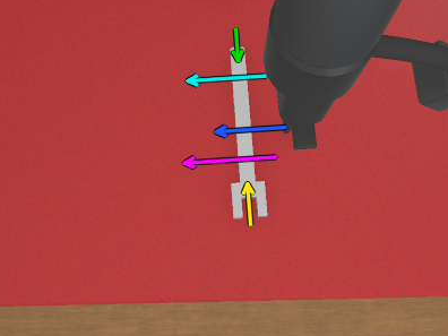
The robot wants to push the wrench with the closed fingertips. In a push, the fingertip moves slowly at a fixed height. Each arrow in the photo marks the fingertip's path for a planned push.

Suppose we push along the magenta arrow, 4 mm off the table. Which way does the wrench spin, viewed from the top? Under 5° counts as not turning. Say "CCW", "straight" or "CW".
CW
